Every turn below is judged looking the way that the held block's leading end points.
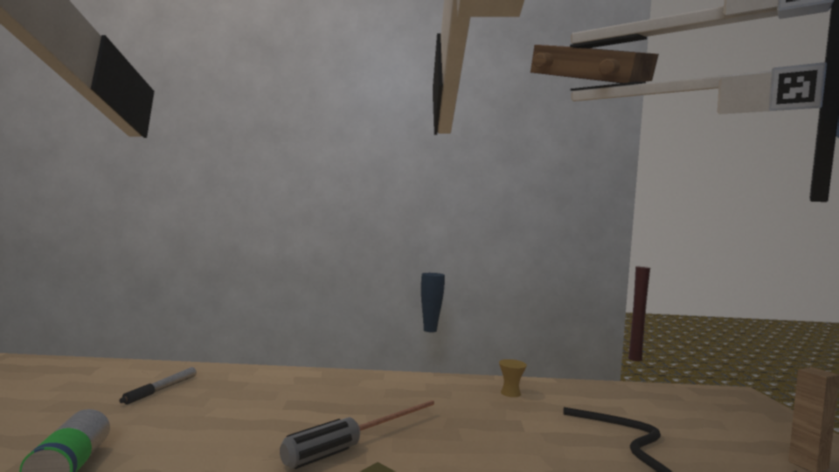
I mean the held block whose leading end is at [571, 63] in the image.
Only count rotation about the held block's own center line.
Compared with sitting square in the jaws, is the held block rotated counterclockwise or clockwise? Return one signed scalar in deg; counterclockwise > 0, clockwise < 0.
+12.7
